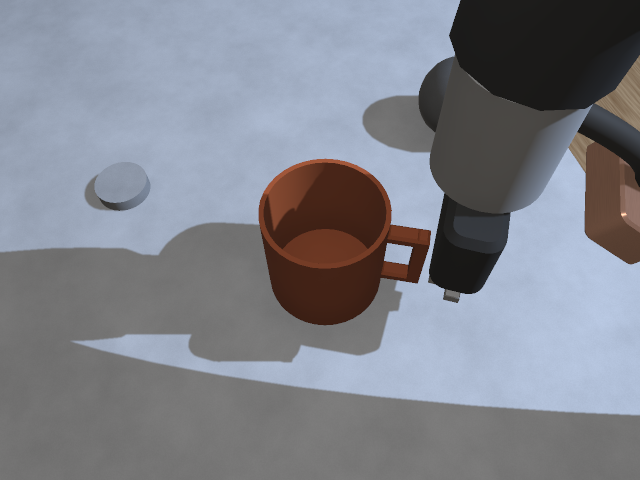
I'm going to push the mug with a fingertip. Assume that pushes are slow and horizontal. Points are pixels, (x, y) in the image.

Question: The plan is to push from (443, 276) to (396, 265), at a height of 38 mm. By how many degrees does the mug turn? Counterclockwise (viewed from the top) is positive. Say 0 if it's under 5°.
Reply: 0
